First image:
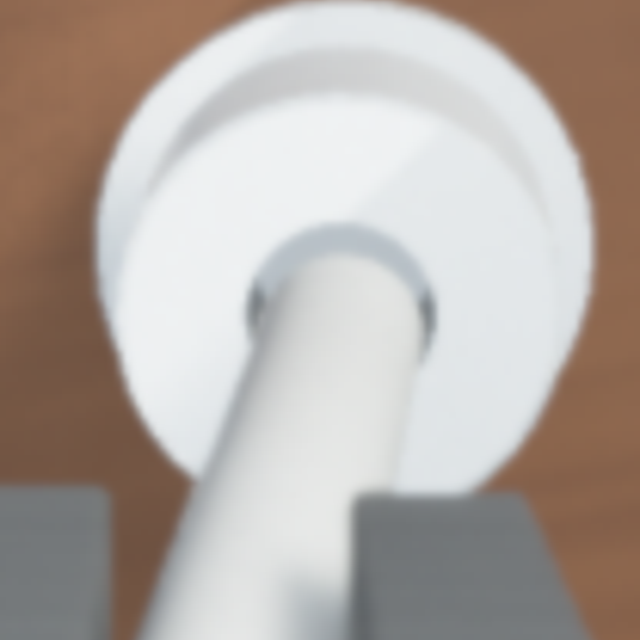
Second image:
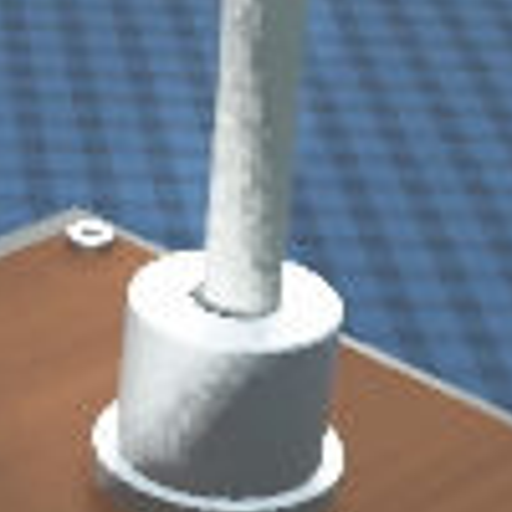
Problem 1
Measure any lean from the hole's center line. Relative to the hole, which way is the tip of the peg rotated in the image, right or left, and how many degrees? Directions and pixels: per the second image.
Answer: Right, 2 degrees
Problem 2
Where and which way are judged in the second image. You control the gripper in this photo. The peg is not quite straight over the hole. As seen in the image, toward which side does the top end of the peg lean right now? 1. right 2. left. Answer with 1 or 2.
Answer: 2
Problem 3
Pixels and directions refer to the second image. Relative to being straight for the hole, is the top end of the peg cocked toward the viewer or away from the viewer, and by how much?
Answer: Toward the viewer, 2°
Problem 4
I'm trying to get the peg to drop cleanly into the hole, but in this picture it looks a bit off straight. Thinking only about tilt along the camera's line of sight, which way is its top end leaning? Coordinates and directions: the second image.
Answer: Toward the camera
